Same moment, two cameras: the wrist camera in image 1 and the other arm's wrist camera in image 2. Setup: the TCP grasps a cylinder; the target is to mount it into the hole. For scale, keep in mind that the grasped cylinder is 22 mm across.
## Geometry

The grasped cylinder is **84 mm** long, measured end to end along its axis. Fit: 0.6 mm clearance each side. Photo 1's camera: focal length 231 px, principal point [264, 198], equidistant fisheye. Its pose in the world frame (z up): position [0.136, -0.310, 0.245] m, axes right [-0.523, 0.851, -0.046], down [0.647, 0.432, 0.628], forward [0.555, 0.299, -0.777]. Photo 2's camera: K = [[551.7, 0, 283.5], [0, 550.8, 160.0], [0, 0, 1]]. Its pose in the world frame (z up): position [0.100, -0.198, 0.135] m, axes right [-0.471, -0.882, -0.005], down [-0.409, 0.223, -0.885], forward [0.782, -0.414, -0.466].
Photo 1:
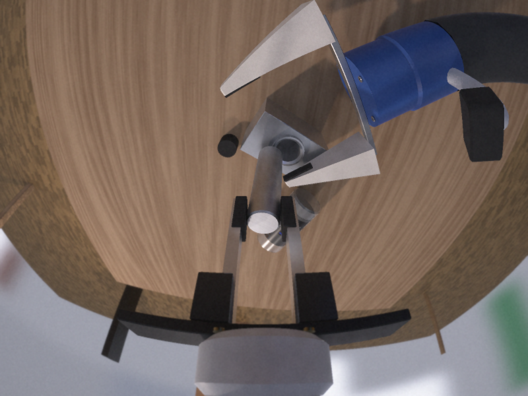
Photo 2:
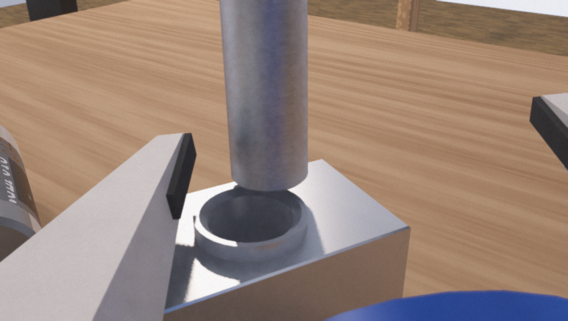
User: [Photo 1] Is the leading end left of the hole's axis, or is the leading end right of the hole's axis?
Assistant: left
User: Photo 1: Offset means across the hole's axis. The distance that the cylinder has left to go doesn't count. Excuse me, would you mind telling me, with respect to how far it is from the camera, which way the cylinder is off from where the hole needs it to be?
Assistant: Too far from the camera
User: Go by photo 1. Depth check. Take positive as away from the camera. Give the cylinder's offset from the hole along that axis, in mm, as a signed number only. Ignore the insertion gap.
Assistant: +3.0
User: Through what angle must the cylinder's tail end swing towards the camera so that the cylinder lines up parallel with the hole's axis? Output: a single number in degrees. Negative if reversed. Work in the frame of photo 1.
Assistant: 2
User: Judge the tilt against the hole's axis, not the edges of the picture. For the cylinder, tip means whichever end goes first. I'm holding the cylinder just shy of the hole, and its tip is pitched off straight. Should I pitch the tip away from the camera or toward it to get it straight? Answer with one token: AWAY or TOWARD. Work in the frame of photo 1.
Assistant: AWAY
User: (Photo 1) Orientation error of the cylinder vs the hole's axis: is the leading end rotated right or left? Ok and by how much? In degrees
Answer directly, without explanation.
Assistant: 2° right
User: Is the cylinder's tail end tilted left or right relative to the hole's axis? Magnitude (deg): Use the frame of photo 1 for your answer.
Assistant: 2° left
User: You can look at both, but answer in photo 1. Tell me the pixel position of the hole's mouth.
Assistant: [288, 151]
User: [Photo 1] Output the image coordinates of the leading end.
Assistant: [270, 156]
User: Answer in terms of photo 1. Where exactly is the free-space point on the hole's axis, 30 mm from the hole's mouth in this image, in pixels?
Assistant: [289, 168]
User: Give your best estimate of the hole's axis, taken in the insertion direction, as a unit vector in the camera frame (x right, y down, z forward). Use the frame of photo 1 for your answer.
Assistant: [0.05, -0.63, 0.78]
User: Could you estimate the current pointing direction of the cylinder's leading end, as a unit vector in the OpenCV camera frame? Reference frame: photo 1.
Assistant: [0.08, -0.66, 0.75]
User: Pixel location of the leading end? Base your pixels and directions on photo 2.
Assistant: [269, 176]
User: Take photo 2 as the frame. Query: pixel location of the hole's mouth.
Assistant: [250, 212]
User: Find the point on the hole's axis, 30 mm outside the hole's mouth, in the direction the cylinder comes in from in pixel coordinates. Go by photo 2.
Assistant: [246, 106]
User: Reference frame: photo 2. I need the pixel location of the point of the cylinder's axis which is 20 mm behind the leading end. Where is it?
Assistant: [267, 110]
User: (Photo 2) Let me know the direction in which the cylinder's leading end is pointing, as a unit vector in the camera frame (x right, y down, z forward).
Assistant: [0.02, 0.91, 0.42]
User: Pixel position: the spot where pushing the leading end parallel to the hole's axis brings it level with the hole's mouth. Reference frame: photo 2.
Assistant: [269, 182]
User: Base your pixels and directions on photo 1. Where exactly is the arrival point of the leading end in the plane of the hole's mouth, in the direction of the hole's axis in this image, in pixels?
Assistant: [270, 154]
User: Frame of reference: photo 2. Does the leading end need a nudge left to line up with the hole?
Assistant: yes
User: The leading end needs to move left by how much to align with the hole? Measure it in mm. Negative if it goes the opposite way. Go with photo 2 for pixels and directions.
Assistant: 5.6
